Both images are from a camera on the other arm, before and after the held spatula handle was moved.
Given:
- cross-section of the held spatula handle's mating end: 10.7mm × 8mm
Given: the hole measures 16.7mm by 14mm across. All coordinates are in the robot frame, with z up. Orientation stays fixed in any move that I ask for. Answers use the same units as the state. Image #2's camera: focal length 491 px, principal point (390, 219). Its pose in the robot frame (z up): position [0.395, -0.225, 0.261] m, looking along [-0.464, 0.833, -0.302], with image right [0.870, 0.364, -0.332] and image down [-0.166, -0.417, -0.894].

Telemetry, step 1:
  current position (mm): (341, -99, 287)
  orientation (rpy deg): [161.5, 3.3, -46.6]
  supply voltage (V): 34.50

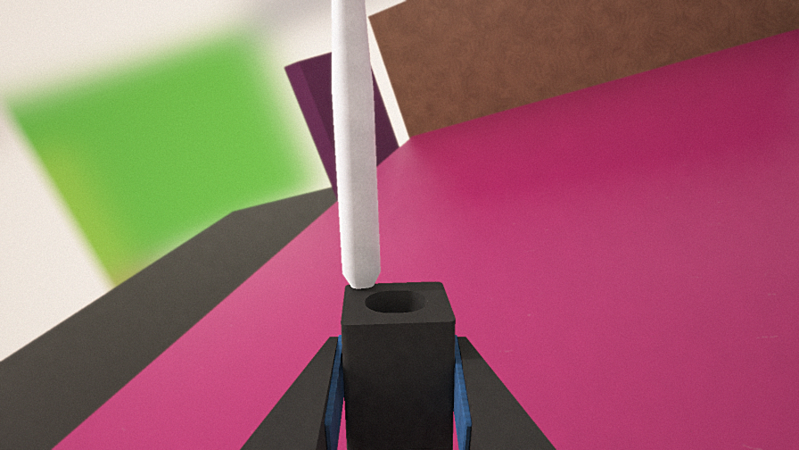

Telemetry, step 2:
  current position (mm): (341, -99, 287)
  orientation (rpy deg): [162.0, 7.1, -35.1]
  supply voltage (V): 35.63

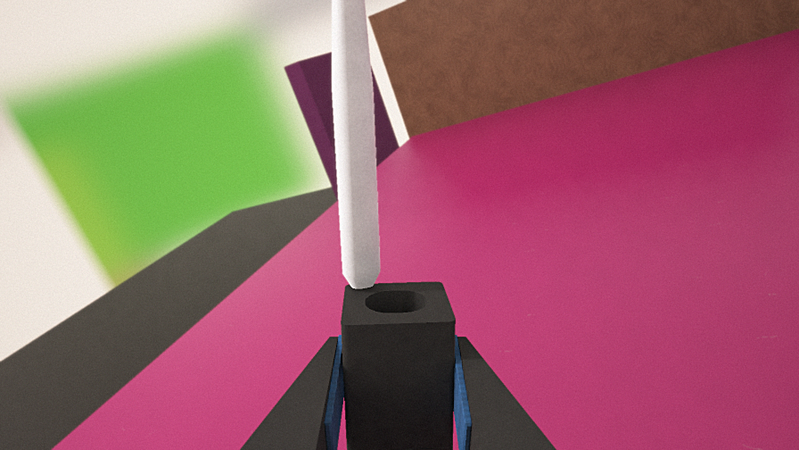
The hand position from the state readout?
(341, -99, 287)
